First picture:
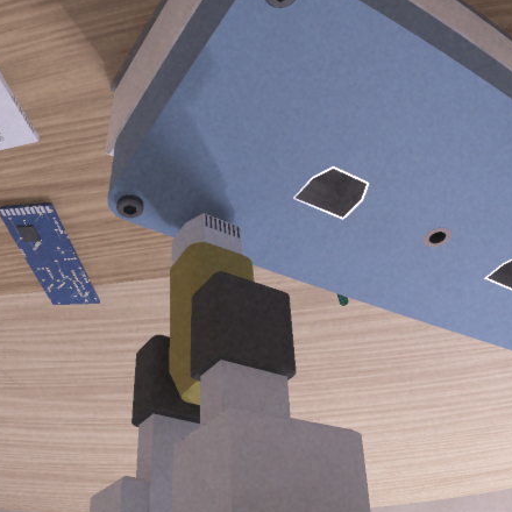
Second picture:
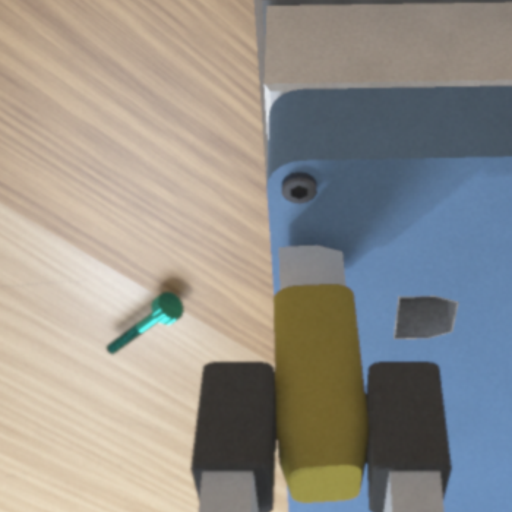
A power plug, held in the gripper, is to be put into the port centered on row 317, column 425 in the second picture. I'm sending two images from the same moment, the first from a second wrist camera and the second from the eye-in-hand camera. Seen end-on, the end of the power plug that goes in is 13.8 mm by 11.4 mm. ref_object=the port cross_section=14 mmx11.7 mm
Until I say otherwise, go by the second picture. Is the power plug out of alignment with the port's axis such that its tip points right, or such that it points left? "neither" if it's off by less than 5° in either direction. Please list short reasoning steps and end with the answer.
Tip at (311, 269)
30 mm back along its center line: (320, 414)
If it were straight, that would be at (314, 414)
The difference has a component of 5.9 px right
At about 6.29 px/mm, that's 5.9 / 6.29 = 0.9 mm
Its back end leans asin(0.9 / 30) = 2° that way, so its tip points left
So: neither
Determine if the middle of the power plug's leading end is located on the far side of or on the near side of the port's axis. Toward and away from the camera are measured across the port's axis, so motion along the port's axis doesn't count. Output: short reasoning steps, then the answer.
The second picture: tip at (311, 269), port at (425, 317)
The first picture: tip at (209, 234), port at (334, 192)
Let g be the gap along the axis, d the offset away from the second picture's camera, and s the offset to the right in the second picture
s ≈ -21.3 mm
In the second picture it looks -11.6 mm out along the axis: 0.81 g + 0.58 d + 0.05 s = -11.6
In the first picture it looks -30.2 mm across the axis (right is positive): 0.76 d + 0.65 s = -30.2
Solving: g = 2.4 mm, d = -21.5 mm
So: Near side
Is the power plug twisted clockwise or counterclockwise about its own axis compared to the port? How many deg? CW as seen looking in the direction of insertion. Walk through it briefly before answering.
Across its tip, its midline runs from (280, 270) to (341, 267)
Matched to the port, that would run from (280, 270) to (341, 267)
So it's rolled about 0°
So: 0°
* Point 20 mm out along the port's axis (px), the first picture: (349, 261)
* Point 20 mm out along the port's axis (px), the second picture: (438, 404)
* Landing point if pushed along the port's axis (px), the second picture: (310, 259)
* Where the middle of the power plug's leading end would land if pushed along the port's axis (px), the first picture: (209, 226)
